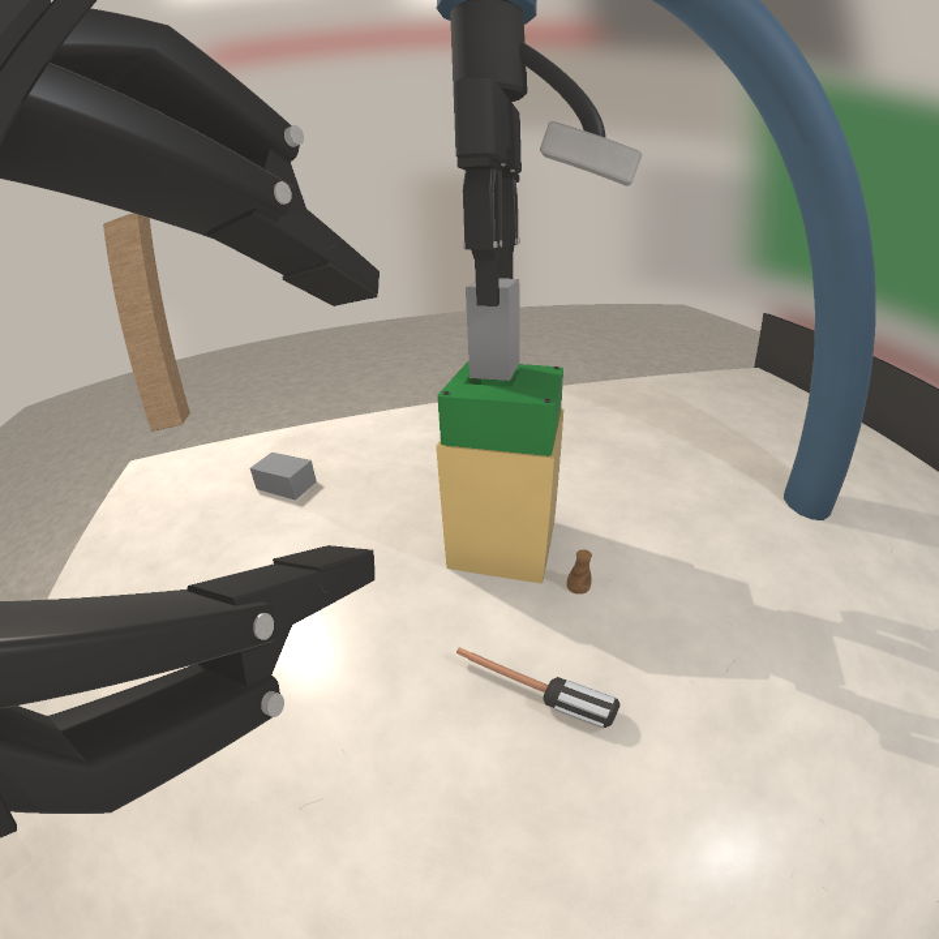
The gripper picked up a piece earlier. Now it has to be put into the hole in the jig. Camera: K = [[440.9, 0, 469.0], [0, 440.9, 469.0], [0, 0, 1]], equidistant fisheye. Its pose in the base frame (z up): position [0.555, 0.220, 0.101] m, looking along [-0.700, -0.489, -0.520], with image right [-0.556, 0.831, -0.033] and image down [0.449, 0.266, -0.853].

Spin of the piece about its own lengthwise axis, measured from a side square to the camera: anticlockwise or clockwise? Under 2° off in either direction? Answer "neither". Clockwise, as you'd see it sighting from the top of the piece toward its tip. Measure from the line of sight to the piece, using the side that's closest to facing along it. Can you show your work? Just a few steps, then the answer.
Across its tip, its midline runs from (476, 368) to (514, 371)
Square to the camera, that would run from (476, 370) to (515, 369)
So it's rolled about 13° clockwise
=> Clockwise

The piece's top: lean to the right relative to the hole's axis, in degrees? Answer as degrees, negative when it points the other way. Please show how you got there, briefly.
Tip at (495, 370)
30 mm back along its center line: (494, 332)
If it were straight, that would be at (495, 332)
The difference has a component of 0.3 px to the left
At about 1.34 px/mm, that's 0.3 / 1.34 = 0.2 mm
Its top leans asin(0.2 / 30) = 0° that way
=> 0

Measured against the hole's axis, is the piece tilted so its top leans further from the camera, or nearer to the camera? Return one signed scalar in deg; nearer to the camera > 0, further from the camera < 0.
+2

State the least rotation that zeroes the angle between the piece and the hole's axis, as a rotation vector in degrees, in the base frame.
[0, -2, 0]

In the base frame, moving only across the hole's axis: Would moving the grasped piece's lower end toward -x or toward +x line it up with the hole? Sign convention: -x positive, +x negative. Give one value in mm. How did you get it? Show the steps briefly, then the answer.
Move to the right ≈ -1.3 mm, along [-0.51, 0.86, 0.00]
Move further from the camera ≈ -2.5 mm, along [-0.86, -0.51, 0.00]
x: -1.3 × -0.51 + -2.5 × -0.86 = 2.8 mm
=> -2.8

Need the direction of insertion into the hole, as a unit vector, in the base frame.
[0.00, 0.00, -1.00]
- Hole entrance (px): (494, 374)
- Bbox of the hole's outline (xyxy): [466, 365, 519, 385]
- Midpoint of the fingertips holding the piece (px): (496, 299)
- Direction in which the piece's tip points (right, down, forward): [0.04, 0.84, 0.54]
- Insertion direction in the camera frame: [0.03, 0.85, 0.52]
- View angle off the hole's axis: 71°
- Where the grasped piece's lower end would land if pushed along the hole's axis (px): (495, 373)
